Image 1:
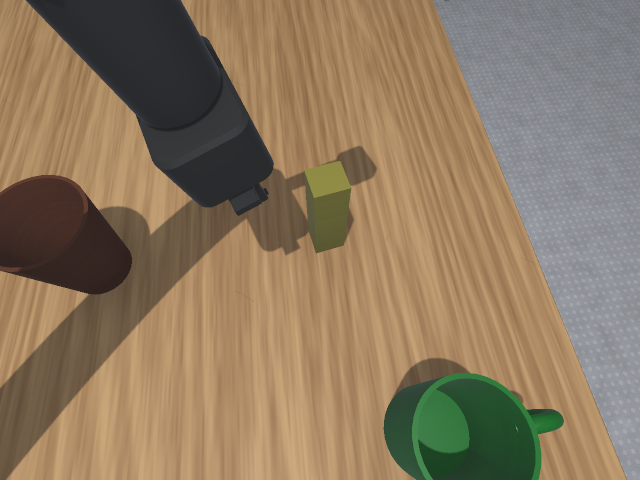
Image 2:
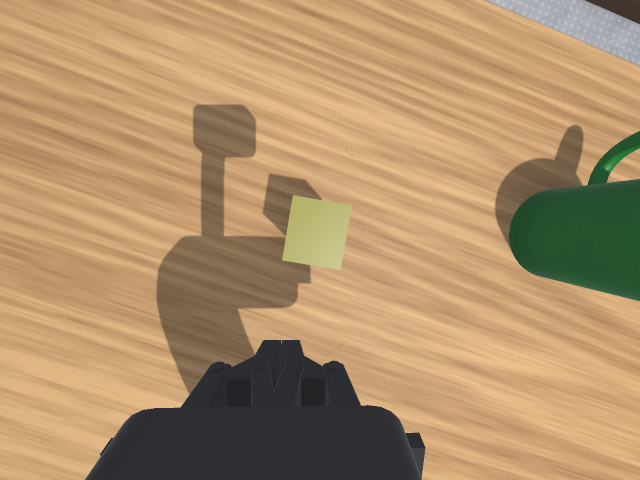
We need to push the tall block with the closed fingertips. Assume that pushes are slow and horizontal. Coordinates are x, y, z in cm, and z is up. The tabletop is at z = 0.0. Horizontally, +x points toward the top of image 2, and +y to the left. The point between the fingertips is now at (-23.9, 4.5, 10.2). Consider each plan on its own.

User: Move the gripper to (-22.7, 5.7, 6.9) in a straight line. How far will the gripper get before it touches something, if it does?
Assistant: All the way

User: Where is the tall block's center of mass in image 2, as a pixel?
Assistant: (314, 229)

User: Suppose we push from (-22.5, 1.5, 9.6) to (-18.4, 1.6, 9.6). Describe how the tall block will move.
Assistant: It starts to tip over.
